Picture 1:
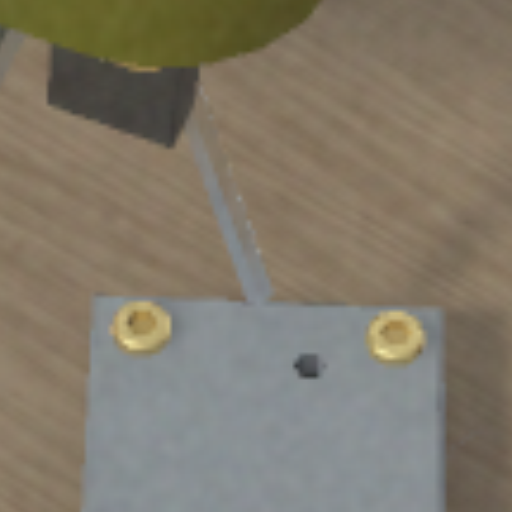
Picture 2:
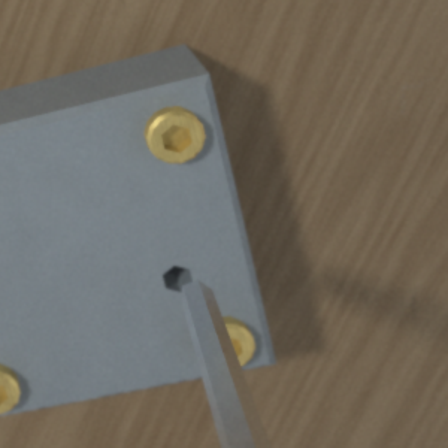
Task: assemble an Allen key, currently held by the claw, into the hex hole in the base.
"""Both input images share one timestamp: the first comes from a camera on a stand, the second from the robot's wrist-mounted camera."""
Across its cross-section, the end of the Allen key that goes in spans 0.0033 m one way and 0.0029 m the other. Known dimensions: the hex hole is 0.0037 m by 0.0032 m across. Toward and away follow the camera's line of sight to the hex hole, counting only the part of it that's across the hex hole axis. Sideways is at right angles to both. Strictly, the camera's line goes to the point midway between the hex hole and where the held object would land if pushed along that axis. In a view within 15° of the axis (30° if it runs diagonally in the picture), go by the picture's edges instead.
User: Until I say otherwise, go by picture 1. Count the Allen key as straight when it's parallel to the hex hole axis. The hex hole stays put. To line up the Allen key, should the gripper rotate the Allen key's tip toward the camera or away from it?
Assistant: Rotate the tip 5° toward the camera.
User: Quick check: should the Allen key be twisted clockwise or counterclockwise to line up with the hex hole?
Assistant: counterclockwise
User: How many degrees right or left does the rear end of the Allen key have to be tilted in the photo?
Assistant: 13° right.
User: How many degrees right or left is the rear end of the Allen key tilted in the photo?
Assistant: 13° left.
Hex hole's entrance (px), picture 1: (310, 365)
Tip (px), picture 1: (259, 292)
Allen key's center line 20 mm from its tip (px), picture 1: (221, 187)
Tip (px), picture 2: (196, 294)
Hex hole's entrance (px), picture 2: (177, 279)
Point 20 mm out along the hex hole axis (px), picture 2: (226, 393)
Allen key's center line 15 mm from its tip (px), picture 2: (217, 358)
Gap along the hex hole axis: 12.6 mm
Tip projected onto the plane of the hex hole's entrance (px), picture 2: (169, 233)
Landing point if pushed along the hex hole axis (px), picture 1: (254, 361)
